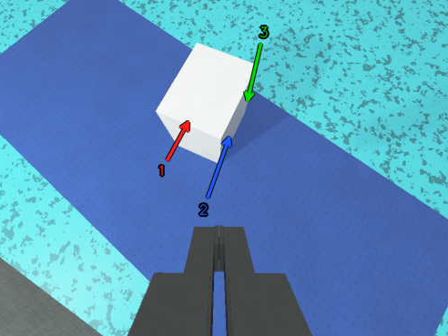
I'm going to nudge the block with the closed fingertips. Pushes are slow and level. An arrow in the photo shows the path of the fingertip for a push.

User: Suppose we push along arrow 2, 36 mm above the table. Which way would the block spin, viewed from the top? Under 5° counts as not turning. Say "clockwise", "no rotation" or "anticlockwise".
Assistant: anticlockwise
